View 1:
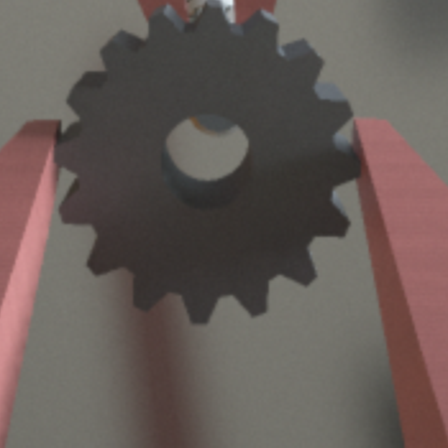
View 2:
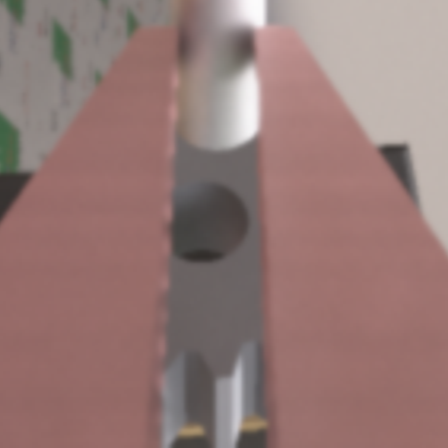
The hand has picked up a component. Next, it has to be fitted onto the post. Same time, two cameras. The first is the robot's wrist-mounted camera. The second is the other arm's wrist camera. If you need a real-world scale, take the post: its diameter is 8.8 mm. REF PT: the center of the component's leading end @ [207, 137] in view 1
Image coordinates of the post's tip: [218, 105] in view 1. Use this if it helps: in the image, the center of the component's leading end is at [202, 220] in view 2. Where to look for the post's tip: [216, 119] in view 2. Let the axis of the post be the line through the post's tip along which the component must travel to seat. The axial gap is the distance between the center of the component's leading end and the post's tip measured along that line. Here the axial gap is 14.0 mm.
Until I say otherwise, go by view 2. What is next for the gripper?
Tilt the component's back end 3 deg farther from the camera, pivoting on its leading end. Shift the component 1 mm right. Then push it straight on.
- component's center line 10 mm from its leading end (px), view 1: [207, 161]
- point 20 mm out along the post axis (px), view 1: [220, 153]
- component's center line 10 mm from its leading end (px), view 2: [202, 289]
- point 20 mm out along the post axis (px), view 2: [215, 258]
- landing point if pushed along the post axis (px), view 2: [201, 120]
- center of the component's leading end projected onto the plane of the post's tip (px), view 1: [207, 106]
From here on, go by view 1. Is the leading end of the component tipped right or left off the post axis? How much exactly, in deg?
0 deg
